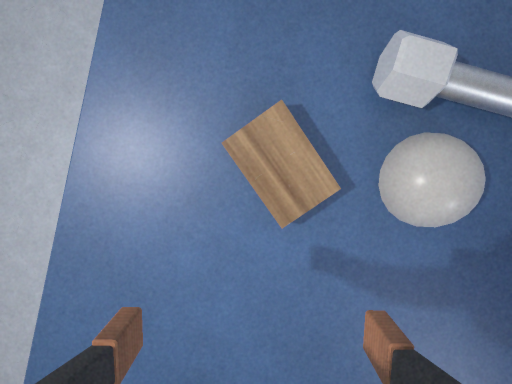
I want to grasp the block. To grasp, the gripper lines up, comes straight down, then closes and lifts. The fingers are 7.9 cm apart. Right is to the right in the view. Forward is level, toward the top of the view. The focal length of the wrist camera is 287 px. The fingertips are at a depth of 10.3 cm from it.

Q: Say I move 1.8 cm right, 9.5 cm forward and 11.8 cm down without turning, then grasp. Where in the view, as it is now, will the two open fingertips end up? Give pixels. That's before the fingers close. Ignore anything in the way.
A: (224, 106) and (333, 107)

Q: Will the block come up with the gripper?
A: No.

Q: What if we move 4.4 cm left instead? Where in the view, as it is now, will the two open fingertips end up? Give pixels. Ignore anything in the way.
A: (20, 326) and (241, 329)

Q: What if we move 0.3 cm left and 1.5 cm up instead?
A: (112, 355) and (370, 359)
